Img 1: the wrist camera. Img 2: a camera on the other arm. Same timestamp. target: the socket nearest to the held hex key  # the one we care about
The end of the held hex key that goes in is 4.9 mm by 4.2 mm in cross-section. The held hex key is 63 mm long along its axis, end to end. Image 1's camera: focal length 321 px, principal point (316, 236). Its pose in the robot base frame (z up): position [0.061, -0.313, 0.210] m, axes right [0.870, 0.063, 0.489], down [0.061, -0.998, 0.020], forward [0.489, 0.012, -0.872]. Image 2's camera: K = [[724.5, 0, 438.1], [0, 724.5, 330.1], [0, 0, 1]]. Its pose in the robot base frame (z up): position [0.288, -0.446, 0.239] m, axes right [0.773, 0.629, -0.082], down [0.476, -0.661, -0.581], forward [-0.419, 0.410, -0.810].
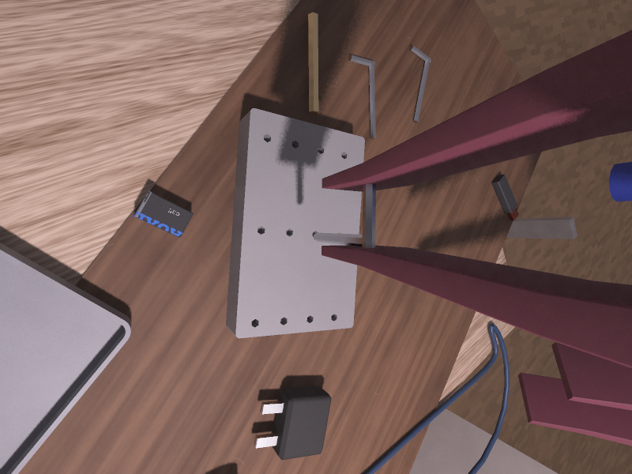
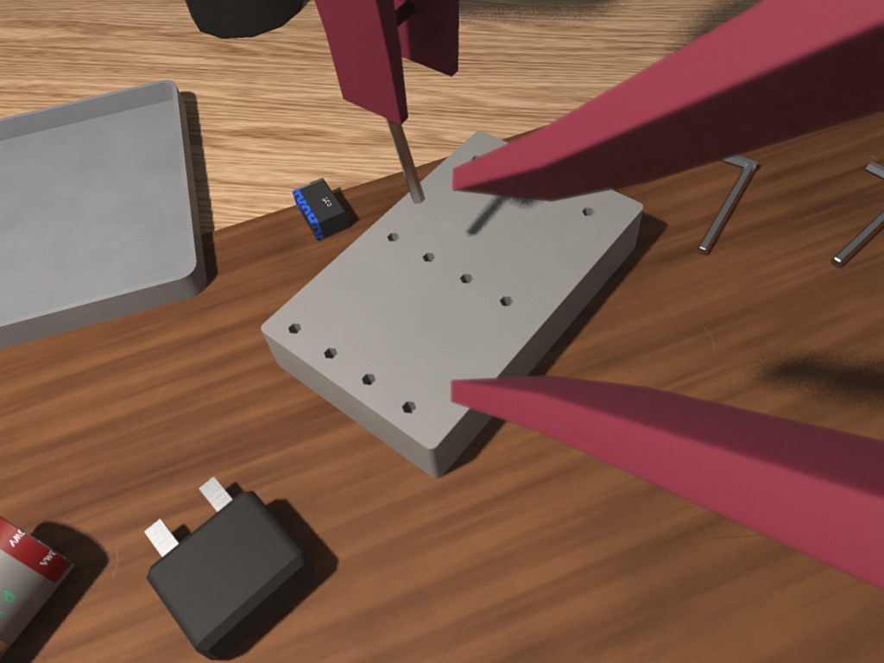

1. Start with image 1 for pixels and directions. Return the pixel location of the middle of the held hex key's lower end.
(317, 237)
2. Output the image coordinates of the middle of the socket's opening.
(289, 232)
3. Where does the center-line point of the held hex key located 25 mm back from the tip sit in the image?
(333, 238)
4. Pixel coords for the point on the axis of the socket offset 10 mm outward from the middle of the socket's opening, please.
(296, 232)
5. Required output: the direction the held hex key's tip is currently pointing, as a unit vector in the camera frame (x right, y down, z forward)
[-0.32, -0.03, 0.95]
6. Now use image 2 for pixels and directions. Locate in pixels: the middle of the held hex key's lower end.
(419, 200)
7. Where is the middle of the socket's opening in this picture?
(428, 257)
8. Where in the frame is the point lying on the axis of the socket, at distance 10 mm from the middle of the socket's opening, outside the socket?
(426, 240)
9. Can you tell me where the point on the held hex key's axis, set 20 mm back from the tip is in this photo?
(404, 154)
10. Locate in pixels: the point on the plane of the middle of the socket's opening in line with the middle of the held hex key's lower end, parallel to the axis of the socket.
(428, 262)
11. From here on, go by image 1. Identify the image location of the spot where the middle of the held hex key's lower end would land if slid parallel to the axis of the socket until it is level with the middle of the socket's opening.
(291, 235)
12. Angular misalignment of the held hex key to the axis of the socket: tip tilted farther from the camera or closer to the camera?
farther
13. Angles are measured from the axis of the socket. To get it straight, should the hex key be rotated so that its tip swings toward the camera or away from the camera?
Toward the camera
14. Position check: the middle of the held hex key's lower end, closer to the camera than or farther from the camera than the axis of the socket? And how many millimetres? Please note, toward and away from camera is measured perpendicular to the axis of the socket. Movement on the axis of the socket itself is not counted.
1.2 mm farther
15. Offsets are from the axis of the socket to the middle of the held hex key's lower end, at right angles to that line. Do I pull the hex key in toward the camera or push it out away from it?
Pull it in toward the camera, 1.2 mm.
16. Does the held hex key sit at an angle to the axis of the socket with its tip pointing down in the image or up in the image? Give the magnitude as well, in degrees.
1° up
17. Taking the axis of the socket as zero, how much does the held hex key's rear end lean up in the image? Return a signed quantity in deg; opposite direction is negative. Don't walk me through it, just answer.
-1
